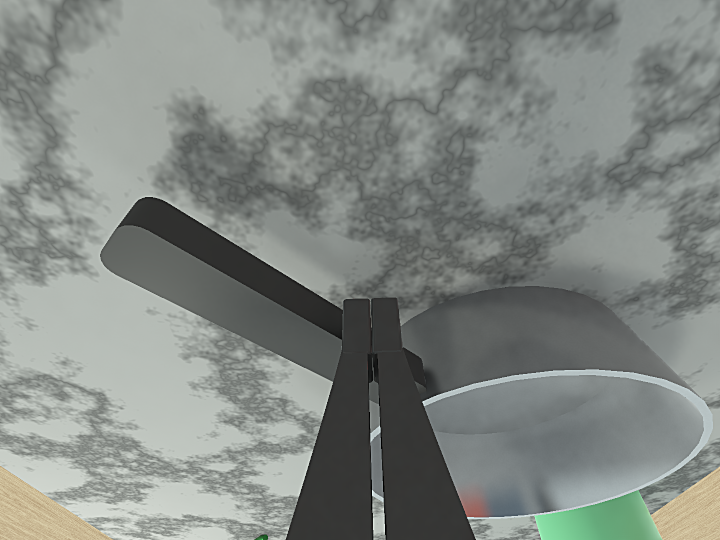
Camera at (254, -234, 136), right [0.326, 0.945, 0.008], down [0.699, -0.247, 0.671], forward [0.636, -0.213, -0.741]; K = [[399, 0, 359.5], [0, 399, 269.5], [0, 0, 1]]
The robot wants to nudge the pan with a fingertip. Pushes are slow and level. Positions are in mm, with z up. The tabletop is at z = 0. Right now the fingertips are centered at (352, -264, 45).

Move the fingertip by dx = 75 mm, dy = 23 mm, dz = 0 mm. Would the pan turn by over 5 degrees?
No

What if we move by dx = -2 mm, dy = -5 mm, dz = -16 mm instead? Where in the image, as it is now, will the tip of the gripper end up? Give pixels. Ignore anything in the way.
(354, 280)

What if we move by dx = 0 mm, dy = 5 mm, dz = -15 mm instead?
(382, 280)

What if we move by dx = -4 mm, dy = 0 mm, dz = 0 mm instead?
(367, 306)

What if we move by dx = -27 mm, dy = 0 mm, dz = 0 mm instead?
(343, 258)

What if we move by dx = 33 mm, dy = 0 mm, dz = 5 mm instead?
(397, 377)

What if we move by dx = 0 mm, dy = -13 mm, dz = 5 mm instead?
(335, 334)
